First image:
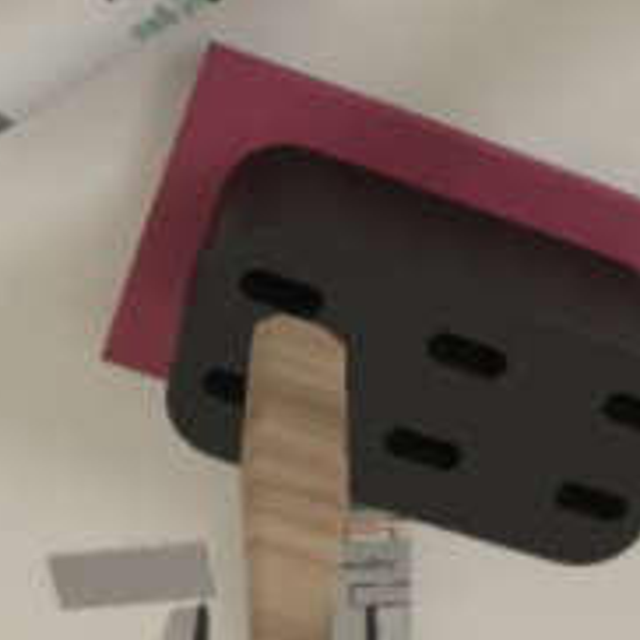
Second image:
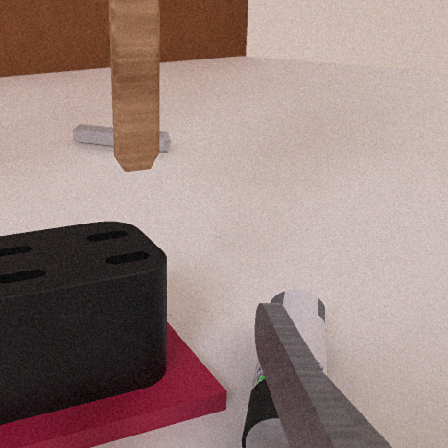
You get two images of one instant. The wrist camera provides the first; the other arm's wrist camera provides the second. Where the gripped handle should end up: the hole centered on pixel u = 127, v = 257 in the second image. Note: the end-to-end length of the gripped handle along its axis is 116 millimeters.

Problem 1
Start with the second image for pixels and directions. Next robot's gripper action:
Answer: Shift the gripped handle 3.3 mm to the left and 8.8 mm further from the camera. Then guide it straight in.
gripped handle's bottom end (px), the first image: [299, 329]
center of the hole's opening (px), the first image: [282, 293]
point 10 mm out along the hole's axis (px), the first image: [280, 322]
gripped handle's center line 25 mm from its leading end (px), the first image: [296, 425]
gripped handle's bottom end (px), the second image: [137, 169]
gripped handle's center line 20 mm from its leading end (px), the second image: [136, 91]
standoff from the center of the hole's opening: 29.4 mm
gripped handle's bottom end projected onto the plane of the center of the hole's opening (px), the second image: [139, 270]
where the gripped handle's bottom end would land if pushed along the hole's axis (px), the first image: [302, 242]

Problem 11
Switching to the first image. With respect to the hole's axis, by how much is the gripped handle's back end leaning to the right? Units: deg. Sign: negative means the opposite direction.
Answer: 0

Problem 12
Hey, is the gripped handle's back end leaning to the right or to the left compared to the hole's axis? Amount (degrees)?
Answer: 0 degrees
